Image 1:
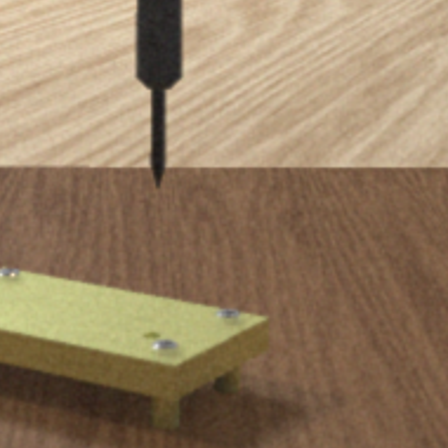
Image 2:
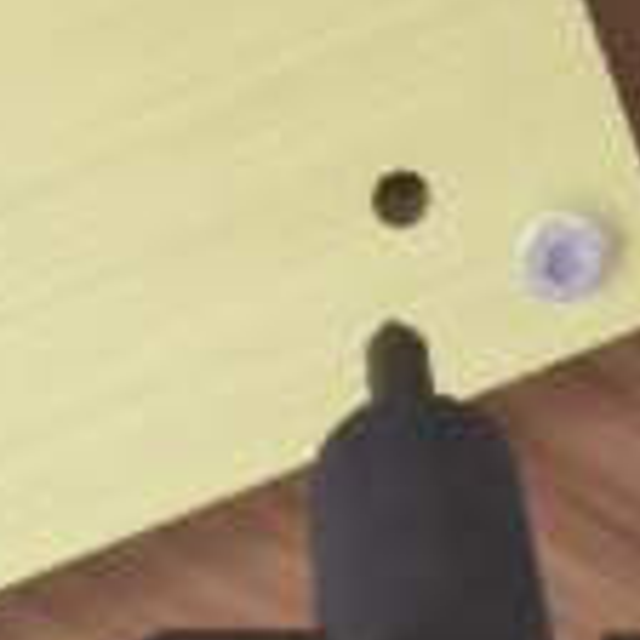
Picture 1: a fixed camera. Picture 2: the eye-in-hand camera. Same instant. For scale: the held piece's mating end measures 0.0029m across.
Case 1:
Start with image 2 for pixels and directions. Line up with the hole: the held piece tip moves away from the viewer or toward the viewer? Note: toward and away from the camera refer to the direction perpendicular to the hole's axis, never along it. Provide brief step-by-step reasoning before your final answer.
Image 2: tip at (392, 322), hole at (401, 199)
Image 1: tip at (157, 188), hole at (151, 335)
Let g be the gap along the axis, d the offset away from image 2's camera, and s the offset to the right in image 2
s ≈ -1.3 mm
In image 2 it looks 5.3 mm out along the axis: 0.3 g + 0.96 d + 0.01 s = 5.3
In image 1 it looks 25.3 mm out along the axis: 0.96 g - 0.2 d - 0.22 s = 25.3
Solving: g = 25.5 mm, d = -2.4 mm
Answer: away

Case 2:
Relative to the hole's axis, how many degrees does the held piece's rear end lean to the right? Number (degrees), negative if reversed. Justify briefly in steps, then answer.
Tip at (392, 322)
30 mm back along its center line: (427, 595)
If it were straight, that would be at (427, 595)
The difference has a component of 0.0 px to the right
At about 27.17 px/mm, that's 0.0 / 27.17 = 0.0 mm
Its rear end leans asin(0.0 / 30) = 0° that way
Answer: 0

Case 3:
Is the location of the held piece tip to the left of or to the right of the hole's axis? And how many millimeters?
1.3 mm left
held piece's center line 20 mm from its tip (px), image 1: (158, 77)
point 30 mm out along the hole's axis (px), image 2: (432, 401)
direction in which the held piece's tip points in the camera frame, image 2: [0.02, -0.53, 0.85]
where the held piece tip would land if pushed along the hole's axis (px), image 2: (371, 159)
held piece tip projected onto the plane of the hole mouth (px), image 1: (156, 331)
